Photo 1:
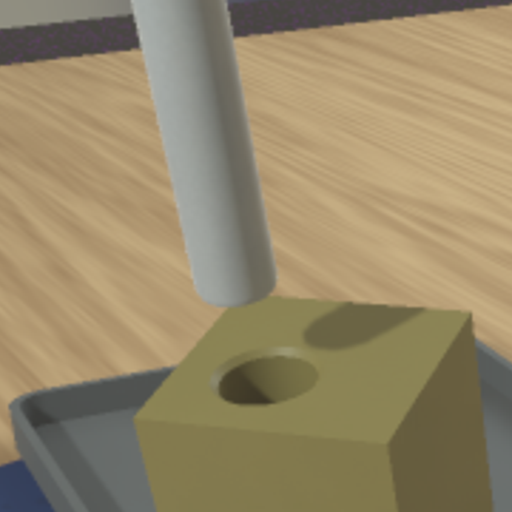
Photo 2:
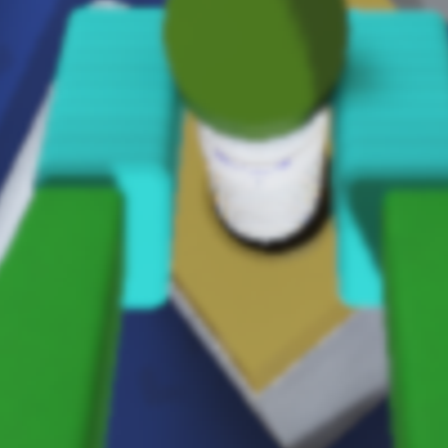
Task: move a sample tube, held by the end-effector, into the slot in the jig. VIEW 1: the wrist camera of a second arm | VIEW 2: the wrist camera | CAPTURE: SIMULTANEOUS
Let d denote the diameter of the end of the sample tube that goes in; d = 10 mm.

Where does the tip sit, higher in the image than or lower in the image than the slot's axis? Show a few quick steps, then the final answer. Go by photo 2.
Tip at (266, 184), slot at (274, 187)
Gap along the axis ≈ 12.2 mm
Pushed straight in, it lands at (267, 200)
Its miss has a component of 12.9 px toward the bottom of the picture
Scale that way ≈ 10.46 px/mm
Offset = 12.9 / 10.46 = 1.2 mm
=> Lower
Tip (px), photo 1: (238, 289)
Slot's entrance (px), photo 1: (267, 375)
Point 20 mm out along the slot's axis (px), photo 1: (238, 228)
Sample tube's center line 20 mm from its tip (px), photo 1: (205, 131)
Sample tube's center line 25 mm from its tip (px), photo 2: (263, 147)
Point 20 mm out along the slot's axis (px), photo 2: (273, 159)
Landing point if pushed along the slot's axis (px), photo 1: (255, 376)

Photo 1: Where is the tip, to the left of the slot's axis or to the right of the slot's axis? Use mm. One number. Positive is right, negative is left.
-1.4

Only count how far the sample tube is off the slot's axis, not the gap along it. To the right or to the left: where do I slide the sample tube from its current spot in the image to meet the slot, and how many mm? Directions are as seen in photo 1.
To the right, 1.4 mm
